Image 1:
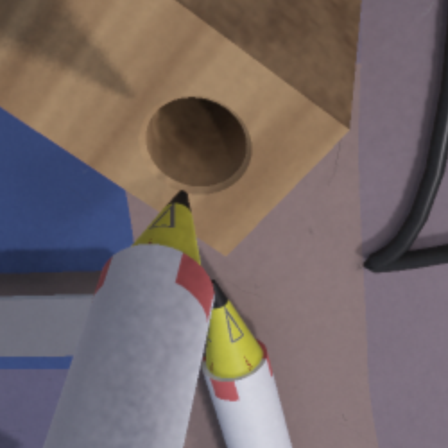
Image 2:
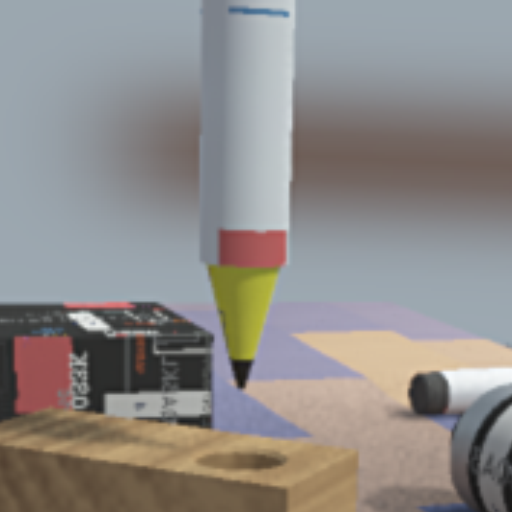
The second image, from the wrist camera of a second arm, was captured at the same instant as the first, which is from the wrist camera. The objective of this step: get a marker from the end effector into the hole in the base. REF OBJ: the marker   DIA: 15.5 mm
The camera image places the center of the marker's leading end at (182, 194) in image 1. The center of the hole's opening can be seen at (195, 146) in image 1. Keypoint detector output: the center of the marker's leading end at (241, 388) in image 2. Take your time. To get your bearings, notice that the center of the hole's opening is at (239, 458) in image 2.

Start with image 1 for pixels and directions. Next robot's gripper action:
It's lined up and straight, so guide it straight in.
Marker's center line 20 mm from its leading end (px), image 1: (159, 279)
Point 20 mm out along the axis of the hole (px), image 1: (174, 222)
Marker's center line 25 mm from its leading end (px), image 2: (243, 247)
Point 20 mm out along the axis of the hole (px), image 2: (241, 349)
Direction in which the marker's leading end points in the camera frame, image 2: [-0.04, 0.96, 0.29]
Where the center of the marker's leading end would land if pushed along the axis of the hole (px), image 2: (239, 458)
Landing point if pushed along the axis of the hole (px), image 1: (195, 146)
